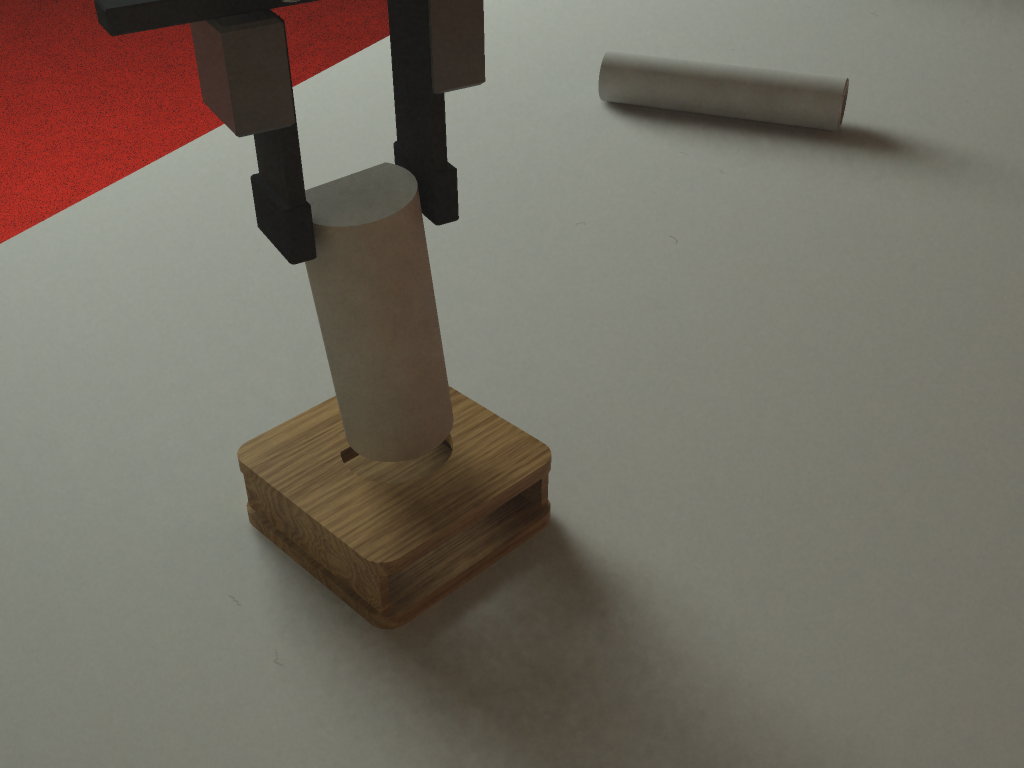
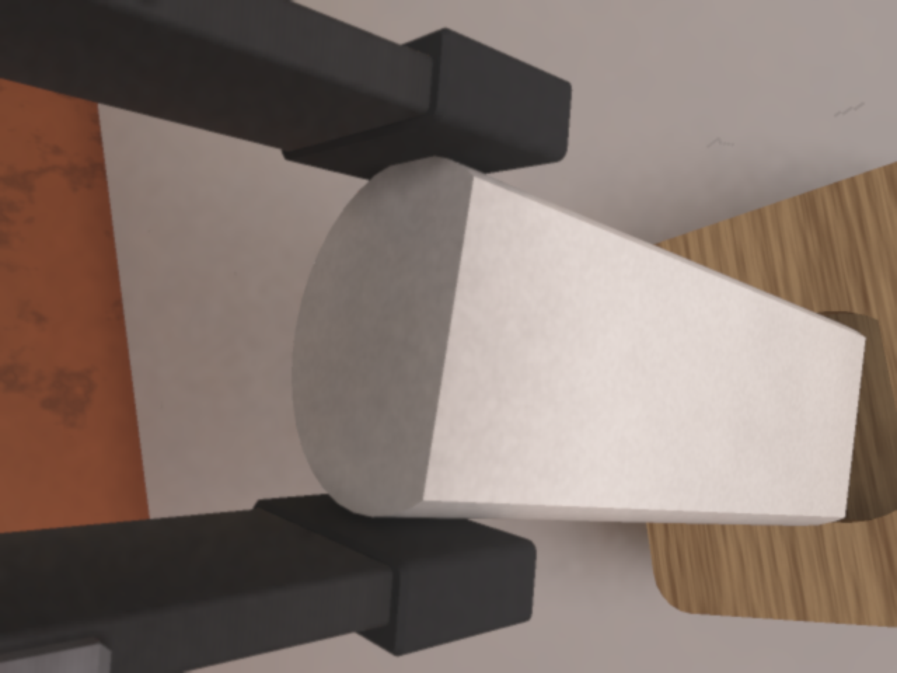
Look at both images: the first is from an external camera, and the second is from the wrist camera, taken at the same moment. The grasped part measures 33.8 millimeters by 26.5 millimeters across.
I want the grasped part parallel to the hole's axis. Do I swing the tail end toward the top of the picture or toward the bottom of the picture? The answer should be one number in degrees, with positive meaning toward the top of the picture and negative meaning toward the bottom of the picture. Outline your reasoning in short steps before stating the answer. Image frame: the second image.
Tip at (792, 418)
50 mm back along its center line: (600, 377)
If it were straight, that would be at (605, 422)
The difference has a component of 44.6 px toward the top of the picture
At about 8.36 px/mm, that's 44.6 / 8.36 = 5.3 mm
Its tail end leans asin(5.3 / 50) = 6° that way, so its tip points toward the bottom of the picture
Answer: -6

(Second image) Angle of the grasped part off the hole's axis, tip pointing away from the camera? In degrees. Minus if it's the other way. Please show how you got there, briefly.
Tip at (792, 418)
50 mm back along its center line: (600, 377)
If it were straight, that would be at (605, 422)
The difference has a component of 4.7 px further from the camera
At about 6.79 px/mm, that's 4.7 / 6.79 = 0.7 mm
Its tail end leans asin(0.7 / 50) = 1° that way, so its tip points nearer to the camera
Answer: -1

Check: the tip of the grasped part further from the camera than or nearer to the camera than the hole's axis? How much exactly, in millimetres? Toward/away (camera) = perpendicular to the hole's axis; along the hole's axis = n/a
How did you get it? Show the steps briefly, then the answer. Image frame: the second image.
The second image: tip at (792, 418), hole at (828, 415)
The first image: tip at (399, 424), hole at (396, 446)
Let g be the gap along the axis, d the offset away from the second image's camera, and s the offset downward in the second image
s ≈ 0.5 mm
In the second image it looks 5.2 mm out along the axis: 0.37 g + 0.93 d = 5.2
In the first image it looks 6.8 mm out along the axis: 0.79 g - 0.53 d + 0.31 s = 6.8
Solving: g = 9.6 mm, d = 1.8 mm
Answer: further, 1.8 mm

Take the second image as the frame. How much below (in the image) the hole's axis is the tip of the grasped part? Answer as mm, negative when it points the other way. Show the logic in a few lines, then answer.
Tip at (792, 418), hole at (828, 415)
Gap along the axis ≈ 9.6 mm
Pushed straight in, it lands at (818, 418)
Its miss has a component of 2.7 px toward the bottom of the picture
Scale that way ≈ 5.92 px/mm
Offset = 2.7 / 5.92 = 0.5 mm
Answer: 0.5

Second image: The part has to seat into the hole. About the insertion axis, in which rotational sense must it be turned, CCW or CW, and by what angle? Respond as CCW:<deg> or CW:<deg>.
CCW:14

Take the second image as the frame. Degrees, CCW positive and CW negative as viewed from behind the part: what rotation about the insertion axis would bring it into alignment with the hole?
14°
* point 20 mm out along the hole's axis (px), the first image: (392, 395)
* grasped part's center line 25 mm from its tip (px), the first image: (387, 361)
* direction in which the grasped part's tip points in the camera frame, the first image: [0.08, 0.77, 0.63]
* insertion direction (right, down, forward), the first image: [0.01, 0.82, 0.57]
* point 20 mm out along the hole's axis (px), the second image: (773, 416)
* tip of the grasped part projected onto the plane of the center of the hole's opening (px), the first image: (401, 448)

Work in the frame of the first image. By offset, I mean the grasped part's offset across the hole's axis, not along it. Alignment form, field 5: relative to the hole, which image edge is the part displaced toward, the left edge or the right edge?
Right edge

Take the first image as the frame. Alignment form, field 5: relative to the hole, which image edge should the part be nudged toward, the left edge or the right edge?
Left edge

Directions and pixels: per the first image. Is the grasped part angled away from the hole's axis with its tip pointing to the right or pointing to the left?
right
